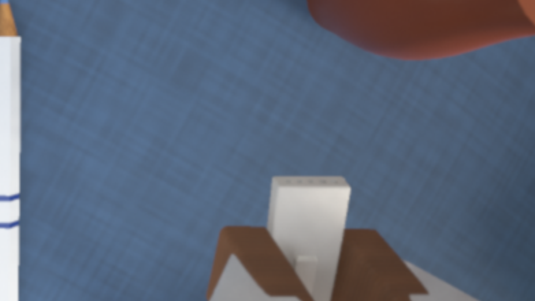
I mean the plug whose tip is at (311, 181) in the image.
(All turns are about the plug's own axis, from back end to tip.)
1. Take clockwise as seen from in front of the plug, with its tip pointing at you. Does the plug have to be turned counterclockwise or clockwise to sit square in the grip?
counterclockwise
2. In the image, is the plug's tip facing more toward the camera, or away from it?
toward
